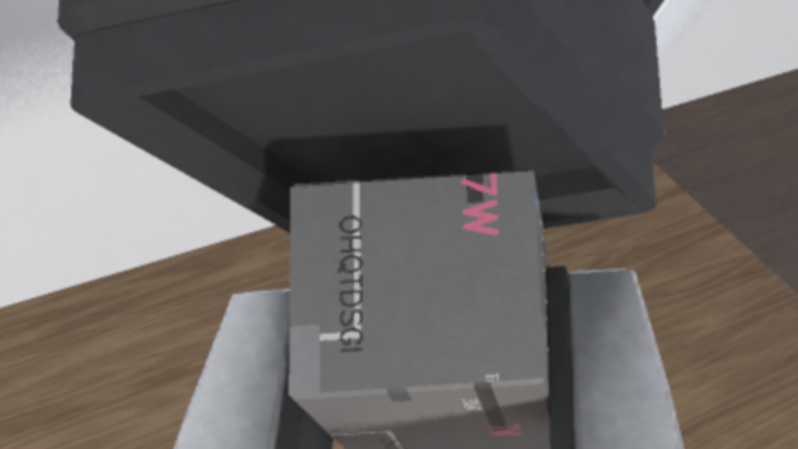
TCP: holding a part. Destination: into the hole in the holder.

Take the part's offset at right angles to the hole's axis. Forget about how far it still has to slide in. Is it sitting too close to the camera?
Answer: No
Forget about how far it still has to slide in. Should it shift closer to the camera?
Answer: Yes
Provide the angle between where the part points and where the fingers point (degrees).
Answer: 29 deg
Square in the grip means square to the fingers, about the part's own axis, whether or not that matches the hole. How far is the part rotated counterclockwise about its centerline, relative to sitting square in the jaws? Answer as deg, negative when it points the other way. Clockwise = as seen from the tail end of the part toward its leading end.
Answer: 0
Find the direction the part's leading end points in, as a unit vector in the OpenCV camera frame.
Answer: [-0.06, -0.94, 0.35]
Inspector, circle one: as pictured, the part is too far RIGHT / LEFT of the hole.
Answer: Right
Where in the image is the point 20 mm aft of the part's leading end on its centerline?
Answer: (440, 417)
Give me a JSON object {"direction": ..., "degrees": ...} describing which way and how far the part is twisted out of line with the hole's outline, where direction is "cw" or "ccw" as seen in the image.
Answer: {"direction": "cw", "degrees": 17}
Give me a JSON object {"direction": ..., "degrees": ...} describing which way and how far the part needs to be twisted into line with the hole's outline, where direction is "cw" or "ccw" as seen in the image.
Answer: {"direction": "ccw", "degrees": 17}
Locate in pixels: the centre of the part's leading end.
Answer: (434, 234)
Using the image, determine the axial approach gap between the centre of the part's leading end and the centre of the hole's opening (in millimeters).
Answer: 2.0 mm
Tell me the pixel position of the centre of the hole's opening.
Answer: (396, 162)
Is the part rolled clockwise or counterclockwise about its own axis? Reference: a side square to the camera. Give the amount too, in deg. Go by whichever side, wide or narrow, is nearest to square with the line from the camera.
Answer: counterclockwise, 6 deg
